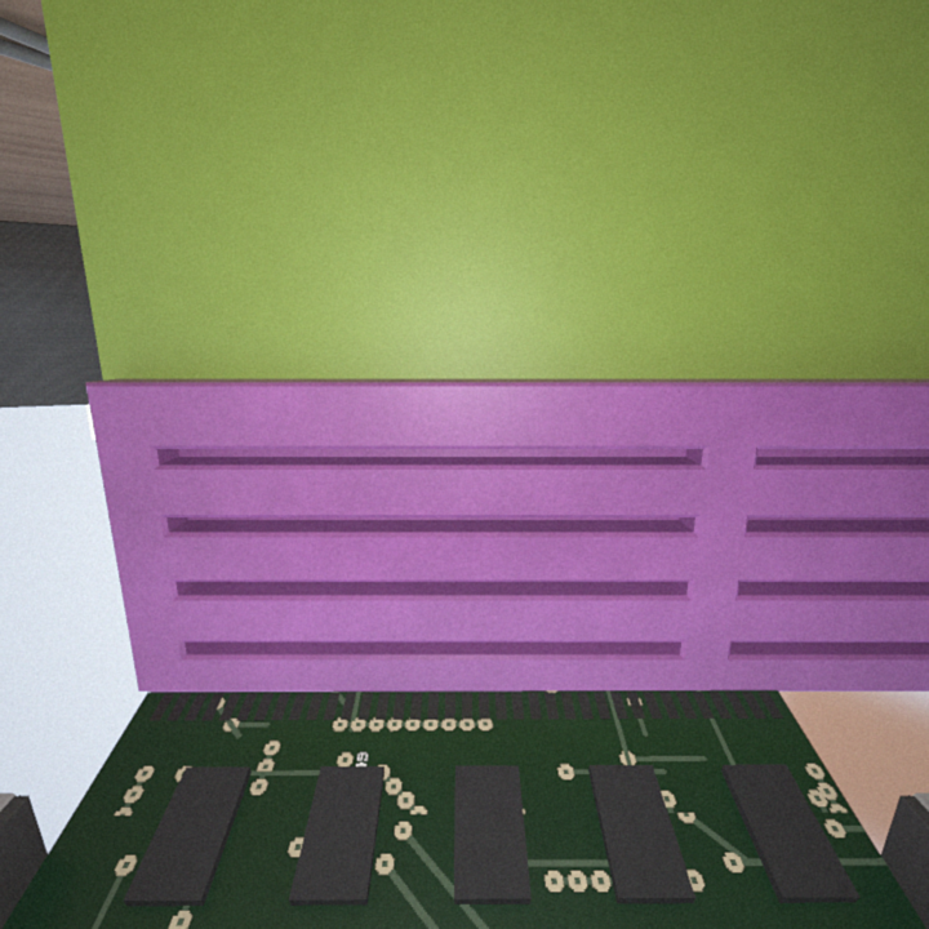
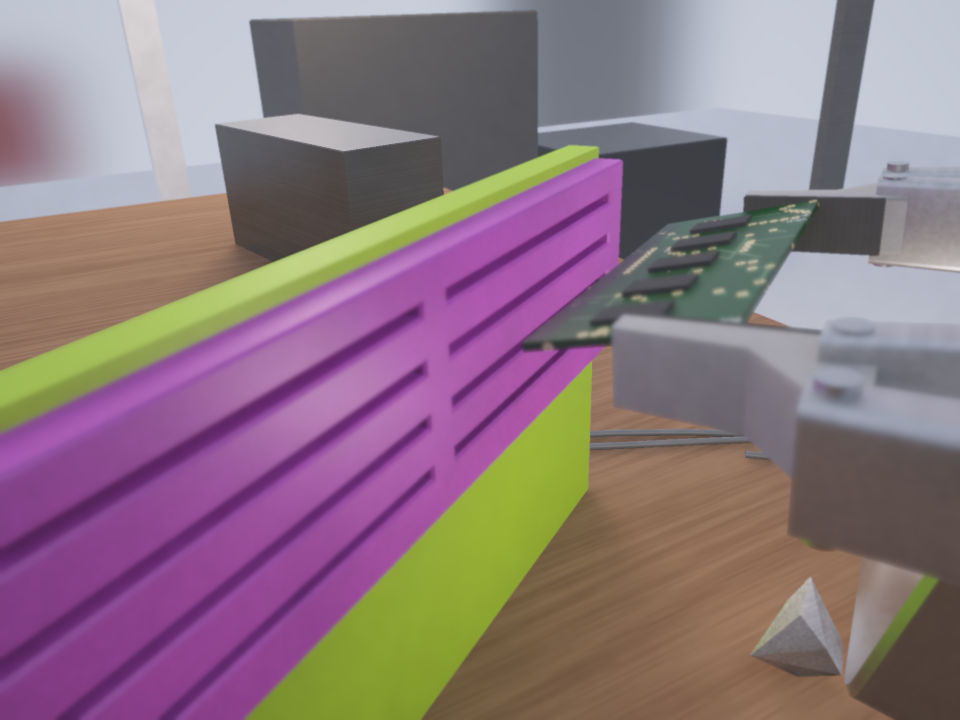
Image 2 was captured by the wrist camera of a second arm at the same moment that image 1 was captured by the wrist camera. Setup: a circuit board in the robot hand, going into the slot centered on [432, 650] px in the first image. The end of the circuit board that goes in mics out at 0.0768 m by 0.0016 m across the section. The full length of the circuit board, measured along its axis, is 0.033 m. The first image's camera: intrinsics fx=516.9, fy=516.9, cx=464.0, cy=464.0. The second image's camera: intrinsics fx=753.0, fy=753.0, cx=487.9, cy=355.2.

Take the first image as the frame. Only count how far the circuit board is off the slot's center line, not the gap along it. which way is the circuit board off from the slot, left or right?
right

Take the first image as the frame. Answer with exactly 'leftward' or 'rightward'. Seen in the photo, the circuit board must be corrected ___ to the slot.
leftward

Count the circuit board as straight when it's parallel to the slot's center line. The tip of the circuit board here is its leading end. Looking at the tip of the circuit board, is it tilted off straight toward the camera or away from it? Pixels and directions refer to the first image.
Toward

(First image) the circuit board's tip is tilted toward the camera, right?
yes

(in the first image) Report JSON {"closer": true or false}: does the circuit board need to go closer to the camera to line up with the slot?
{"closer": false}
